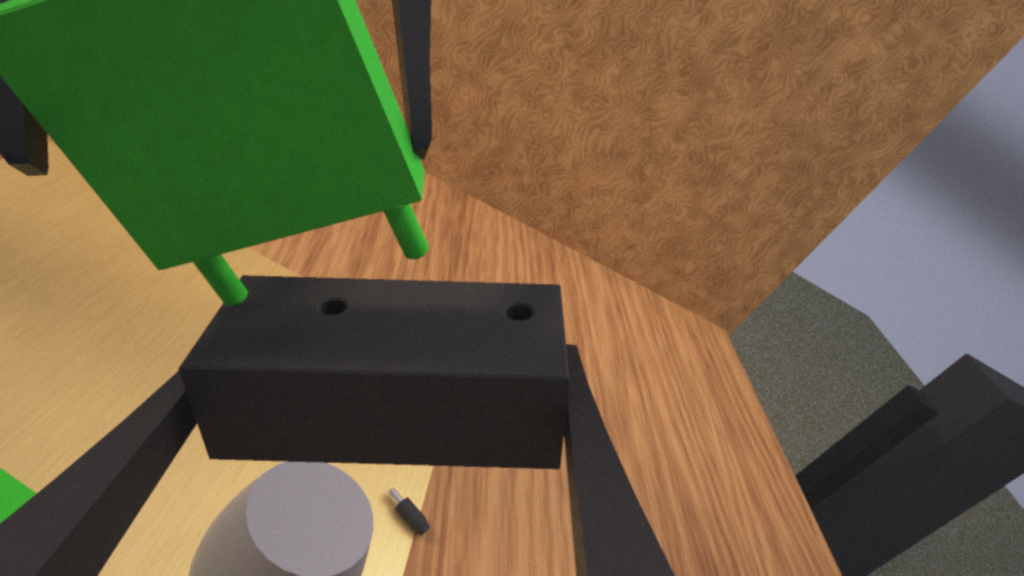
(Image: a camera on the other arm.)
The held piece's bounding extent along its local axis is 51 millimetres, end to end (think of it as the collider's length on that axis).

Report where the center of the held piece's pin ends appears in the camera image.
[326, 277]
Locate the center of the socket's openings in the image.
[425, 308]
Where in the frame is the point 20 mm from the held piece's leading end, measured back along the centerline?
[267, 178]
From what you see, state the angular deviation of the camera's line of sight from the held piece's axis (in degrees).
59
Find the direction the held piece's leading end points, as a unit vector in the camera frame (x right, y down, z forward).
[0.26, 0.73, 0.63]
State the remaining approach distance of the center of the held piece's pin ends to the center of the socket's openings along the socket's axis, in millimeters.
6.6 mm
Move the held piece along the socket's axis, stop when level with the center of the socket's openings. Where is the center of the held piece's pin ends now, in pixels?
[331, 308]
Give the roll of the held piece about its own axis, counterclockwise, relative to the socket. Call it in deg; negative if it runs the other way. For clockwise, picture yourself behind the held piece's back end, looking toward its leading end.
4
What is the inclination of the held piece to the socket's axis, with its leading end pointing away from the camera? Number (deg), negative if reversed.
3
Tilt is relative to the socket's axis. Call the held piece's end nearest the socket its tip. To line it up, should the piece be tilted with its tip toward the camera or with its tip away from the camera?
Tilt it 3° with its tip toward the camera.
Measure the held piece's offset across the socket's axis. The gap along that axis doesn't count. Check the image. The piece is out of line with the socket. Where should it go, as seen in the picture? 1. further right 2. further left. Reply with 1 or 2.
1
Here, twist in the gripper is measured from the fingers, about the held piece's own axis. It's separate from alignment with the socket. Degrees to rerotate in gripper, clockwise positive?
-12°
